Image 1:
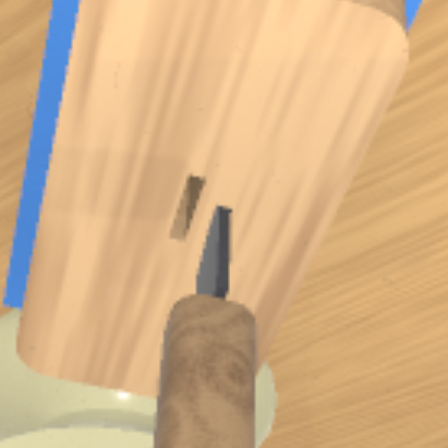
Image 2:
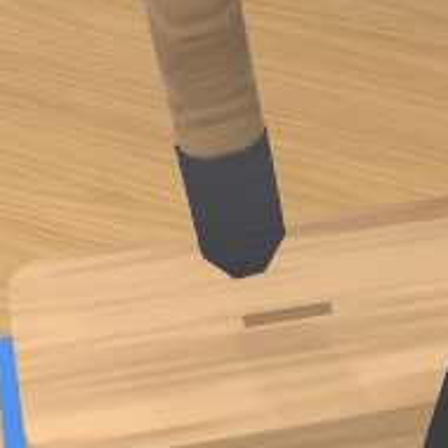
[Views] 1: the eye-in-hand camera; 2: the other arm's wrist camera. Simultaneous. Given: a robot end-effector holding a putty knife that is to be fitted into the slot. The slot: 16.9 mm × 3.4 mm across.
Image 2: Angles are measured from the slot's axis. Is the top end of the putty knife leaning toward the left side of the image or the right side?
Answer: Left side

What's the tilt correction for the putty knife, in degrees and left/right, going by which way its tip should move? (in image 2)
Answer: 8° left

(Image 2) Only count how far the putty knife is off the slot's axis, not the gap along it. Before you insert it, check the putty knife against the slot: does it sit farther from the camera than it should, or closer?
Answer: Farther

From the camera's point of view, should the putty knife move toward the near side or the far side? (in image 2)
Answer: Toward the near side.

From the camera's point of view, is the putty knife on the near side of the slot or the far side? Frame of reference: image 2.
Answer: The far side.

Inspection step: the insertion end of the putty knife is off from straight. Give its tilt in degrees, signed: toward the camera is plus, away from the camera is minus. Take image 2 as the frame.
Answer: -4°

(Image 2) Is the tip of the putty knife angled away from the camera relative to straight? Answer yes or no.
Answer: yes

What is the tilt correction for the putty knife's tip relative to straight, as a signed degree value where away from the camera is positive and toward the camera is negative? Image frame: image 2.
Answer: -4°

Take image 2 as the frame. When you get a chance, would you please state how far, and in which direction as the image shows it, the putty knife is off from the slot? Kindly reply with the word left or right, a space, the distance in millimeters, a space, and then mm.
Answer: left 7.0 mm

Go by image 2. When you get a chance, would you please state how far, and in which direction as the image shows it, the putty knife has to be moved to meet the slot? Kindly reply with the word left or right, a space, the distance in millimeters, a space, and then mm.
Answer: right 7.0 mm

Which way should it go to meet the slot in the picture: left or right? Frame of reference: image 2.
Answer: Right
